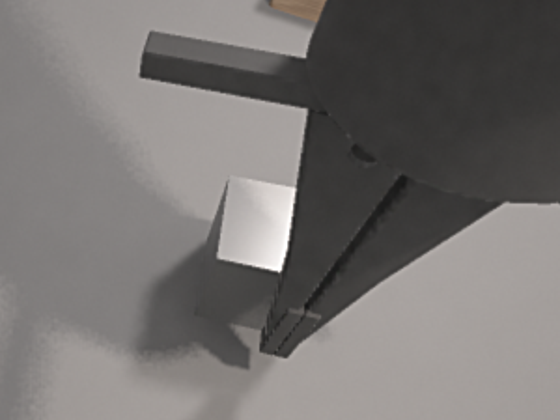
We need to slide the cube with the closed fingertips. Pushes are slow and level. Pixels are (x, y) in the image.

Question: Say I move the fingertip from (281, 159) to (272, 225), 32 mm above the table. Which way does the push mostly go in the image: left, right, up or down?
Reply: down

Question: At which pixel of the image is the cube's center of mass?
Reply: (262, 258)

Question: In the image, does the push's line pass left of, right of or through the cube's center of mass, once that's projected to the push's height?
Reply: Through it

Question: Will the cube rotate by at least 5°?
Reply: No
